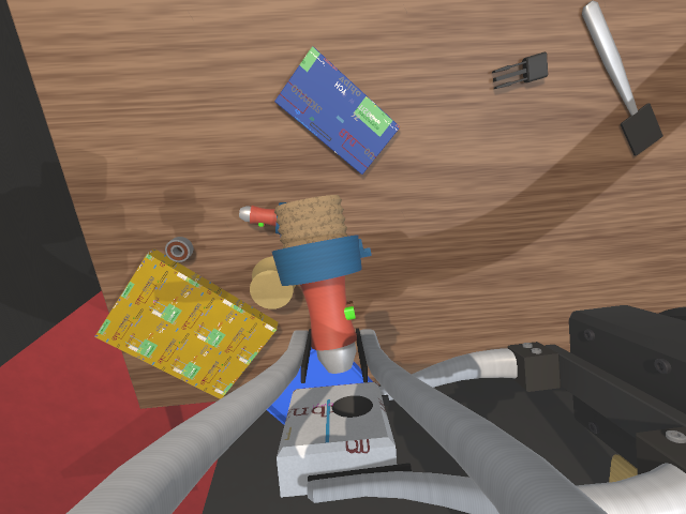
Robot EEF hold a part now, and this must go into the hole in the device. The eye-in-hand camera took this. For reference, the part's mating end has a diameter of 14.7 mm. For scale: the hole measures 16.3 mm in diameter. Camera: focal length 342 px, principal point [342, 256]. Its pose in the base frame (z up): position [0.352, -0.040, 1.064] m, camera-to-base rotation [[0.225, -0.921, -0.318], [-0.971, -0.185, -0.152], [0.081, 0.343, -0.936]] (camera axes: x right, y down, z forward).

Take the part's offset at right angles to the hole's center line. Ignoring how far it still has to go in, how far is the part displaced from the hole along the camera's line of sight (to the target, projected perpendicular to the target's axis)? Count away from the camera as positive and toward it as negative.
-5 mm
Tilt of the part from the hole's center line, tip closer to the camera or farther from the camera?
closer
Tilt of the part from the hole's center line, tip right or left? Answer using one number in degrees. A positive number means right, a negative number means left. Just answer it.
6
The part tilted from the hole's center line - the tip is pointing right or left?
right
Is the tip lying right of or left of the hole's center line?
left
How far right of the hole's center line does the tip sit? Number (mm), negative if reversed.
-4
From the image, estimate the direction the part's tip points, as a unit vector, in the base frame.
[-0.87, -0.37, 0.32]
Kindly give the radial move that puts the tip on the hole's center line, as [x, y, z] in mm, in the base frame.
[-0.3, -4.0, -5.1]
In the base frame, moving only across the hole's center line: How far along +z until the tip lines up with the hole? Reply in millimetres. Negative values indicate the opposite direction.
-5
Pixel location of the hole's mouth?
[352, 405]
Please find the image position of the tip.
[339, 368]
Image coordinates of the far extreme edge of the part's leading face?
[339, 364]
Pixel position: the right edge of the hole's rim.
[372, 403]
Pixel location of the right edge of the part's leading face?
[351, 366]
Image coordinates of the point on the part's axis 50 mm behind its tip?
[314, 237]
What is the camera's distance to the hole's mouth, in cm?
14.8 cm
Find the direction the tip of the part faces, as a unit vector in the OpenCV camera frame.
[0.19, 0.98, 0.04]
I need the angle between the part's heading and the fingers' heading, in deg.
96°
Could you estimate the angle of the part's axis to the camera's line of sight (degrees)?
70°
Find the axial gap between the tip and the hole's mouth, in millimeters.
18 mm
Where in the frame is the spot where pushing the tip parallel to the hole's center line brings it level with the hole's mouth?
[343, 414]
